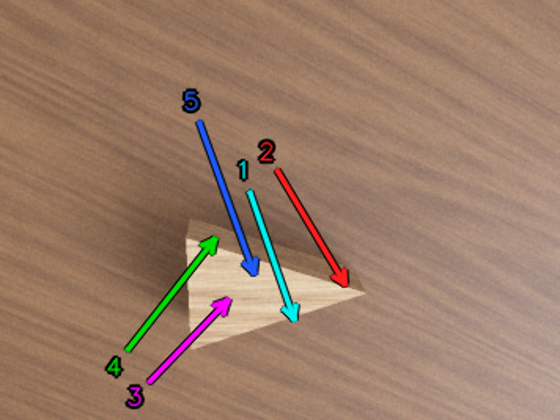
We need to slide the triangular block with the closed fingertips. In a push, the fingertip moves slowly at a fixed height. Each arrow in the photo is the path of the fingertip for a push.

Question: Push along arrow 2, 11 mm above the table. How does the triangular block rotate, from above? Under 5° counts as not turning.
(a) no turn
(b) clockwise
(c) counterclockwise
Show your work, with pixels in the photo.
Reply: The push goes from (277, 170) to (345, 284).
In the photo, it goes mostly down.
The center of mass is at (247, 282).
The push's line passes right of the center of mass.
Pushing down, right of the center of mass, turns it clockwise.
Answer: b
